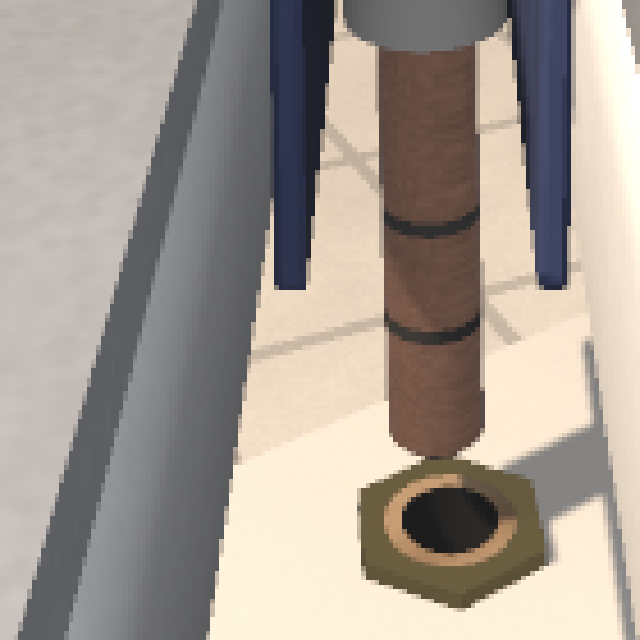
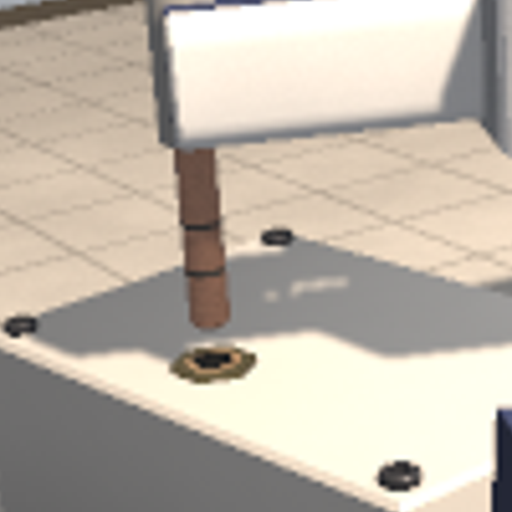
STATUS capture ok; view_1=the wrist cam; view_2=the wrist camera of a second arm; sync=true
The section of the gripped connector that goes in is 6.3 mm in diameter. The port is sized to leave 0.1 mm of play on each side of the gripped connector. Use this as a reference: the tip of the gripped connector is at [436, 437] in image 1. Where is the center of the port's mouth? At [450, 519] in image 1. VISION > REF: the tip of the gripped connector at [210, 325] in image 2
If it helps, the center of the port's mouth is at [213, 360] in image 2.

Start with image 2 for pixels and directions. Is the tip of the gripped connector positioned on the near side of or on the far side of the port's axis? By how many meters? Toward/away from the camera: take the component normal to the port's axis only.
0.0009 m to the near side

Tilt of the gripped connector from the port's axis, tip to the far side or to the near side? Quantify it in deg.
1.3° to the far side
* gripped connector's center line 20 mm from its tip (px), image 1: [429, 161]
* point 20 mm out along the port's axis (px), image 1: [451, 250]
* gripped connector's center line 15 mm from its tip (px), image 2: [202, 233]
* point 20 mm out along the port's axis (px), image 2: [201, 239]
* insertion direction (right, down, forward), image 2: [0.09, 0.92, 0.38]
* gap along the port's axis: 0.0063 m
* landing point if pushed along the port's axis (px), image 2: [214, 362]
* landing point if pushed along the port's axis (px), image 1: [436, 520]

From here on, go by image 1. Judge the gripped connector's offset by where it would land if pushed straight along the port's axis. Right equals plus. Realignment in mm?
0.9 mm

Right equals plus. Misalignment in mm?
-0.9 mm
